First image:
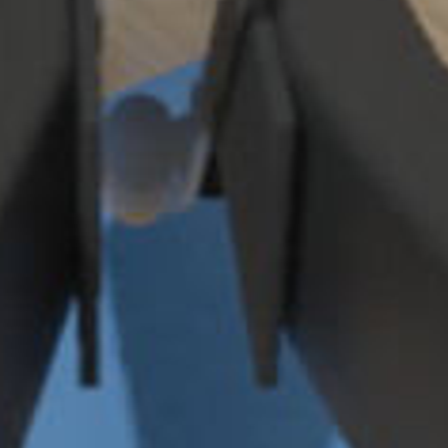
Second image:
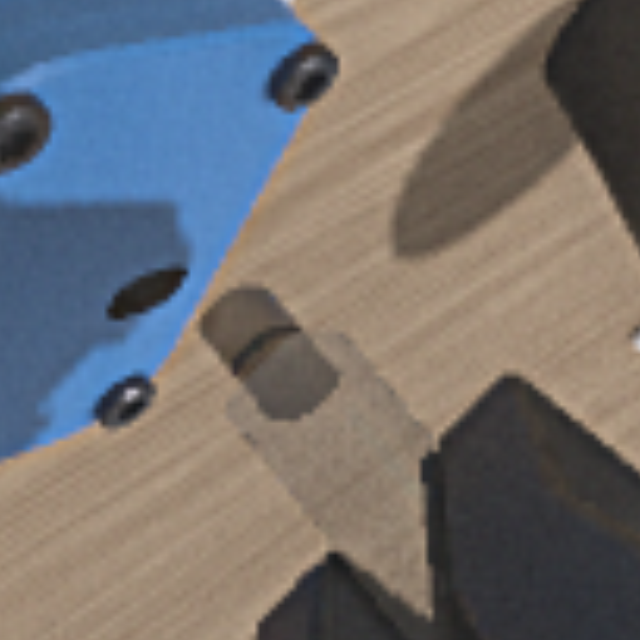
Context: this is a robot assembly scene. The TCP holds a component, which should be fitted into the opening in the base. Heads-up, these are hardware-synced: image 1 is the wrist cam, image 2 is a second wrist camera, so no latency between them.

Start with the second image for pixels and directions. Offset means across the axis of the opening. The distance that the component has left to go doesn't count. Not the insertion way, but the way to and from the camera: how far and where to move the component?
8 mm farther from the camera
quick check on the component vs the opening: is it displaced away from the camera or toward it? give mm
toward the camera, 8 mm
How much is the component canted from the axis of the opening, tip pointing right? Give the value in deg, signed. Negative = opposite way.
0
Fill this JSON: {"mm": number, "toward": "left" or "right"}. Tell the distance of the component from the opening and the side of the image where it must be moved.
{"mm": 5, "toward": "left"}
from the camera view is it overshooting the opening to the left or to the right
to the right
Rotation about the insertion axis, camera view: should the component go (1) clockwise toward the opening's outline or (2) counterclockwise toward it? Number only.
2
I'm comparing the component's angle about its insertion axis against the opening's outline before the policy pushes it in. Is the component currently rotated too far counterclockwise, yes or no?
No.
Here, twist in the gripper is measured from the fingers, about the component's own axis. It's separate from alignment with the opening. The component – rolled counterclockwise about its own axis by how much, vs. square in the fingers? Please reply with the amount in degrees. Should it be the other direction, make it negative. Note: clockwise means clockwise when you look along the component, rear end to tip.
0
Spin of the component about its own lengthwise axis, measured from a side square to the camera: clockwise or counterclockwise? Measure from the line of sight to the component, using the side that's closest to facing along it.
counterclockwise
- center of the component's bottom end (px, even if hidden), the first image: (135, 178)
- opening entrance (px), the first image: (204, 154)
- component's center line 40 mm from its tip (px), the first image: (161, 11)
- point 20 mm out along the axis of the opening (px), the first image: (222, 87)
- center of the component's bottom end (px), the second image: (232, 309)
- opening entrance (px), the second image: (147, 292)
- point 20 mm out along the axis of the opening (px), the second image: (271, 448)
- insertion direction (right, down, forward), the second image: [-0.61, -0.70, 0.37]
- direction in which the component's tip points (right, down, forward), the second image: [-0.62, -0.70, 0.35]
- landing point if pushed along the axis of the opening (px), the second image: (167, 228)
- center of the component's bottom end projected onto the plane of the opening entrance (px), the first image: (130, 209)
